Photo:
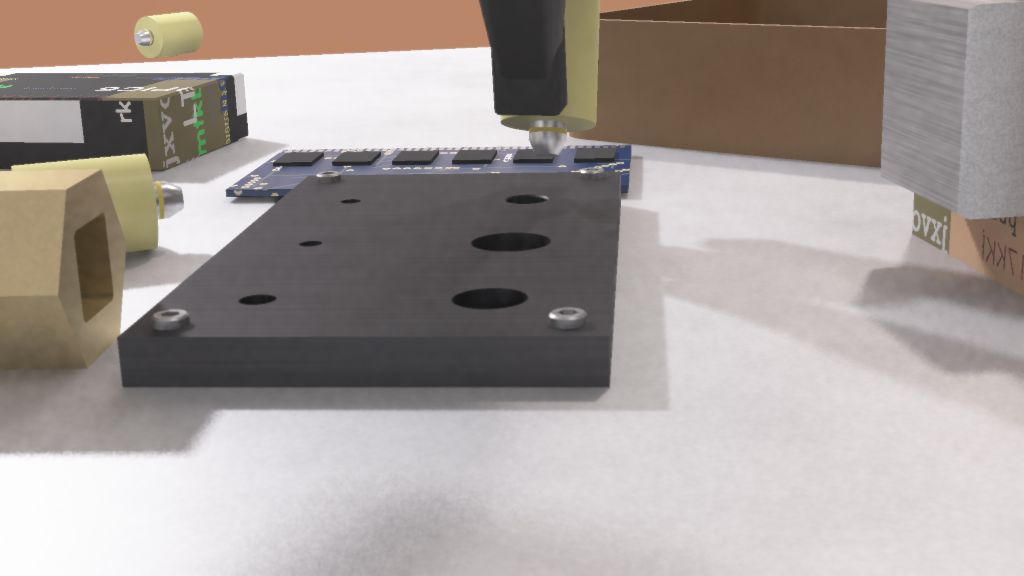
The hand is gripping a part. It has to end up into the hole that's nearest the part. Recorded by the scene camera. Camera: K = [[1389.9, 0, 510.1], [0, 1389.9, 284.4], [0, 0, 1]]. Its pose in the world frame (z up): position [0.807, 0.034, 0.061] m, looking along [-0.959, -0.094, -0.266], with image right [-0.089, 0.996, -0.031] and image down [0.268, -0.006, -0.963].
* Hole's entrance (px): (526, 199)
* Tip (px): (547, 155)
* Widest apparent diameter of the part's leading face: 23 px
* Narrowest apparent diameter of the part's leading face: 4 px
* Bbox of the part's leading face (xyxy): [535, 153, 558, 157]
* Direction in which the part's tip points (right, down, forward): [-0.04, 1.00, -0.07]
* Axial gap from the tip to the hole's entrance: 8.3 mm
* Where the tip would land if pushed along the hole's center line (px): (548, 199)

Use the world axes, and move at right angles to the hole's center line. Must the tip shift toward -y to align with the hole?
Yes

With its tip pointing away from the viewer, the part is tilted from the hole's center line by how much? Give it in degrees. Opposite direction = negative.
-19

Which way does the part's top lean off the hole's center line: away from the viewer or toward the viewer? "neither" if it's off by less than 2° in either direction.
Away

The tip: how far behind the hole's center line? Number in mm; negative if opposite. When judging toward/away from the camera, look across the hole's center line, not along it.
-0.9

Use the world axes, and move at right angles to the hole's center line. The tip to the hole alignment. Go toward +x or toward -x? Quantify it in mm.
-x, 0.6 mm

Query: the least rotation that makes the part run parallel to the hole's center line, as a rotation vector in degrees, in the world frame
[2, 20, 0]

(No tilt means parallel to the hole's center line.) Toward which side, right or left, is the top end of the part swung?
right

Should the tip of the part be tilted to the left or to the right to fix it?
The tip should be tilted to the right.

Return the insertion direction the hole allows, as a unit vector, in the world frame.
[0.00, 0.00, -1.00]
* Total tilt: 20°
